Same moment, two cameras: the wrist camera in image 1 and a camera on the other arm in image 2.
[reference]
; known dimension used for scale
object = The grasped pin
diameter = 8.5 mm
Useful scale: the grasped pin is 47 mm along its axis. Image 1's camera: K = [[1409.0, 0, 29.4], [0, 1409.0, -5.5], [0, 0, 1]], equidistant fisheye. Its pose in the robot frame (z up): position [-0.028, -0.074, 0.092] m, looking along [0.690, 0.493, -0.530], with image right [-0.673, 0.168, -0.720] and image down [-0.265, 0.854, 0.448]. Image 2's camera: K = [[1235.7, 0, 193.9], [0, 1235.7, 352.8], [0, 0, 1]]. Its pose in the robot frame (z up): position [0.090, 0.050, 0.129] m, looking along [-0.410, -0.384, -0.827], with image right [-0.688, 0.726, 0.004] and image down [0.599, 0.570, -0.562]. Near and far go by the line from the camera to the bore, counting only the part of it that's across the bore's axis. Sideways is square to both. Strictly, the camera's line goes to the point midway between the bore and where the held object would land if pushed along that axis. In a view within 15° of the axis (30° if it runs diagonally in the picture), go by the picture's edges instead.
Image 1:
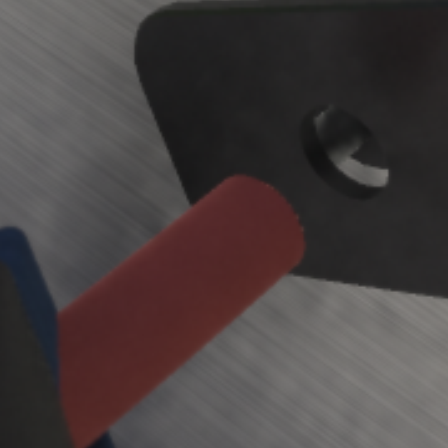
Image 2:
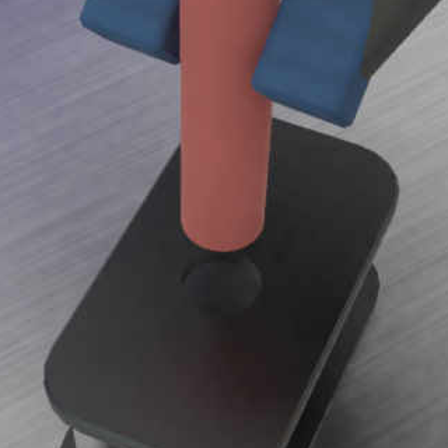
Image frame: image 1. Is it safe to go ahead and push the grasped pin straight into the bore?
Yes. It's lined up and straight, so guide it straight in.

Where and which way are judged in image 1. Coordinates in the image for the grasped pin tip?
x=265, y=218

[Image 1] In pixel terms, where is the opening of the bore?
x=343, y=153

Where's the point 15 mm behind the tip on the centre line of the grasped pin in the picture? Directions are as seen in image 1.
x=131, y=330

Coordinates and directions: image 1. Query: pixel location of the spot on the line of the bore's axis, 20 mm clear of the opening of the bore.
x=178, y=293

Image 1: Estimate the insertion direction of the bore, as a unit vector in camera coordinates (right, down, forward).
[0.72, -0.45, 0.53]

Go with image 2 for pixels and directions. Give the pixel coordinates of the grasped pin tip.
x=222, y=222

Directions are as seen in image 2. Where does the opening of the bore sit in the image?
x=221, y=281

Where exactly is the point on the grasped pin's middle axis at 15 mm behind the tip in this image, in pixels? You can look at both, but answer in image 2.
x=226, y=118

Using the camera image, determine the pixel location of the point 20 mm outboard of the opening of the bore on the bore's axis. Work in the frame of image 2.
x=225, y=155

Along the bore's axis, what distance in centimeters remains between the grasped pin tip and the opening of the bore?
1.0 cm

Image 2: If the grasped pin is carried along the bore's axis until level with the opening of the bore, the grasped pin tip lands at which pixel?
x=220, y=281

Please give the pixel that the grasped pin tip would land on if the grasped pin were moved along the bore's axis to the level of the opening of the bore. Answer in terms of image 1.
x=342, y=152
